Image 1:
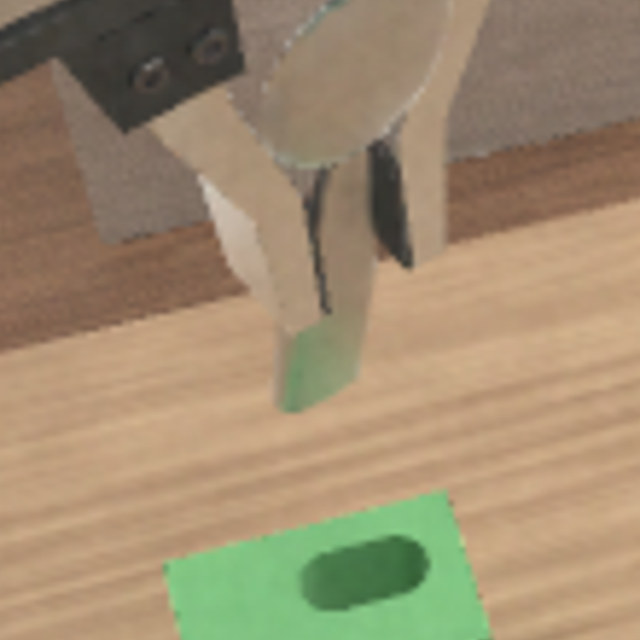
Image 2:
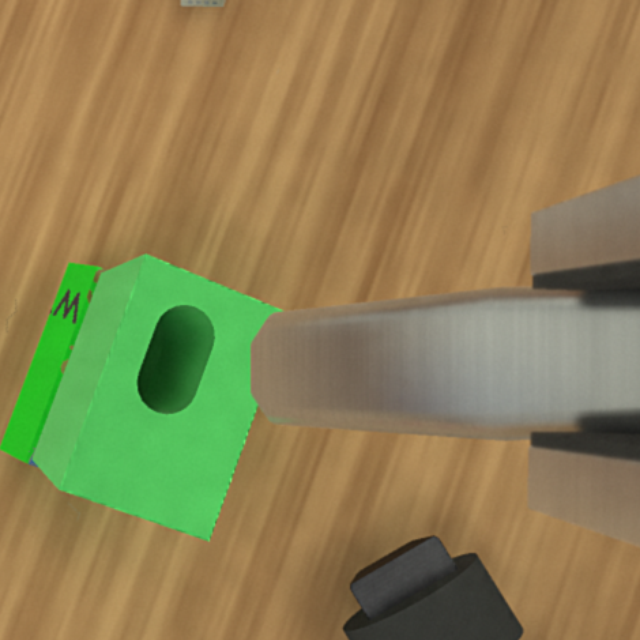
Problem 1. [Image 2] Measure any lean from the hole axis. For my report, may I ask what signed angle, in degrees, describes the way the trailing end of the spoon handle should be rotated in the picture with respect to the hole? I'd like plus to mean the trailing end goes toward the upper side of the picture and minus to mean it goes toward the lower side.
-3°
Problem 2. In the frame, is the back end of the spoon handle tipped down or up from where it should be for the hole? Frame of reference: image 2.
up
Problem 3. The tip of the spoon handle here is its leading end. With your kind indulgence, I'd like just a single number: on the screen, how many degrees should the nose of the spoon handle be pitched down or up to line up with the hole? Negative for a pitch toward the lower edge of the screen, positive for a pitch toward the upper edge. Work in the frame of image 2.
+3°
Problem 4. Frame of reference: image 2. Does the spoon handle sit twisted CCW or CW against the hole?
It sits twisted 20° CCW.
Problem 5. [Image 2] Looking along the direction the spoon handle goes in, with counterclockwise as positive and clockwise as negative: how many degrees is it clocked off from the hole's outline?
20°
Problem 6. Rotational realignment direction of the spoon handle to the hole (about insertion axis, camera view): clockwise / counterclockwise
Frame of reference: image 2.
clockwise
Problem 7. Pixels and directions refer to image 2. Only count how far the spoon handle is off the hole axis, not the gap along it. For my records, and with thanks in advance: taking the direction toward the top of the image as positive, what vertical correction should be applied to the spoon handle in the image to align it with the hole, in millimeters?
+0.7 mm
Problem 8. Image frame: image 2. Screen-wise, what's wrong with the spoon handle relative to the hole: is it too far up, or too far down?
It's too far down on the screen.
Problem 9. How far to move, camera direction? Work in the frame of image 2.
1.8 mm away from the camera.
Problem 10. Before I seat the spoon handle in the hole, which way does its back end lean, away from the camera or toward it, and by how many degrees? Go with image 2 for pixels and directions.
Away from the camera, by 16 degrees.
